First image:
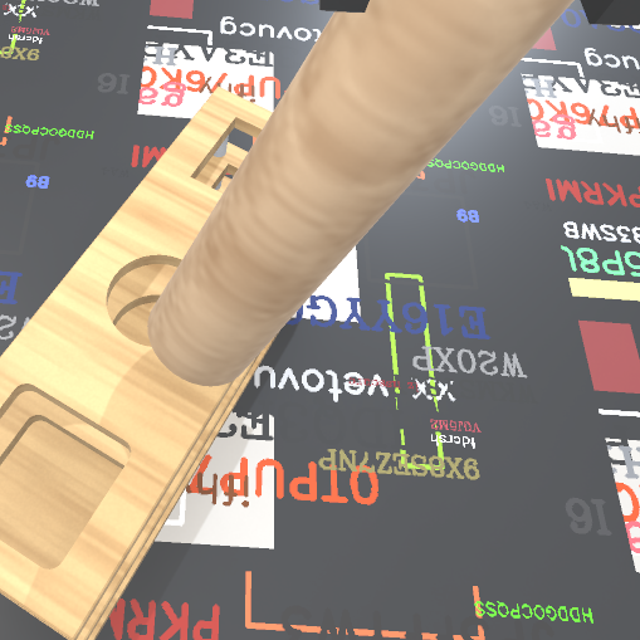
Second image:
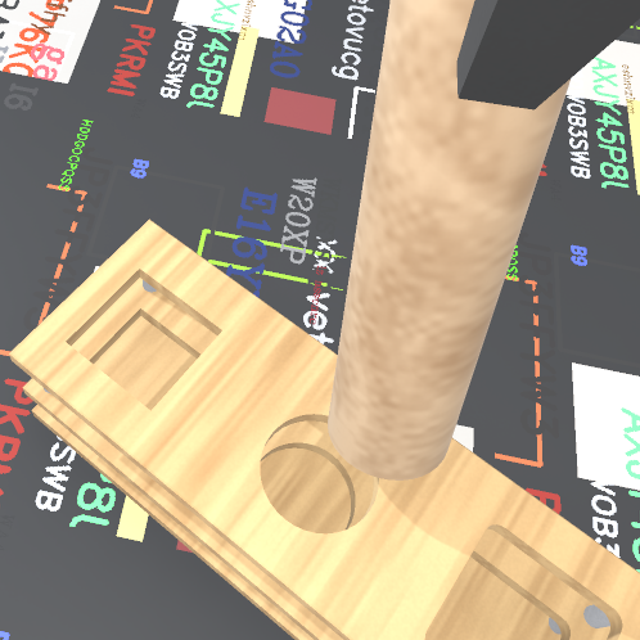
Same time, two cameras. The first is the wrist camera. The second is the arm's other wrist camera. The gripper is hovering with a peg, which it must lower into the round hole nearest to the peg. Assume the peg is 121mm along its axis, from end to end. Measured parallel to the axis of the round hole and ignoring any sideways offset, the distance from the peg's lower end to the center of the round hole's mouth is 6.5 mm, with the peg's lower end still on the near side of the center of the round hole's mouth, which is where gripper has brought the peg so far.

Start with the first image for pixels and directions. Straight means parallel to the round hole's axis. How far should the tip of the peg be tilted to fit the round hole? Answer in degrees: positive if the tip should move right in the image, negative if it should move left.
+18°

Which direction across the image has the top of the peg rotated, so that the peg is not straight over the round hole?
Right

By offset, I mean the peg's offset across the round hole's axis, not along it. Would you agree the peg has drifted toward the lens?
Yes

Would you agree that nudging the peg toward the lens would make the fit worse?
Yes

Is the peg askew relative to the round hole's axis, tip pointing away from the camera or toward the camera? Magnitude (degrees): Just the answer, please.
Toward, 9 deg

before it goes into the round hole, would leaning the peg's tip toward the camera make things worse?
yes
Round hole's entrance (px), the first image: (159, 299)
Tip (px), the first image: (199, 336)
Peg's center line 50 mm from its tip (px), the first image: (299, 202)
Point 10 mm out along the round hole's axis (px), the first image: (159, 280)
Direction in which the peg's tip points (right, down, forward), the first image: [-0.37, 0.56, 0.74]
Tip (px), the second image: (387, 429)
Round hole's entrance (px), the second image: (319, 471)
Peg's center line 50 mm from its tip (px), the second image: (428, 255)
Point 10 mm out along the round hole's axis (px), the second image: (328, 458)
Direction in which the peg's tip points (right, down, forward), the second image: [0.02, 0.75, 0.66]
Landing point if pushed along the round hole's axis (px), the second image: (379, 438)
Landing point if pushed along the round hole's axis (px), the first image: (198, 348)

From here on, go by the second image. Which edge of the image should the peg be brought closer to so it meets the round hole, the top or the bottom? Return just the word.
bottom

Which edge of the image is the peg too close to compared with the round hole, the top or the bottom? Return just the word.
top

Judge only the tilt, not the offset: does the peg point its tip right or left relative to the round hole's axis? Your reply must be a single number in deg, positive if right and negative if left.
4
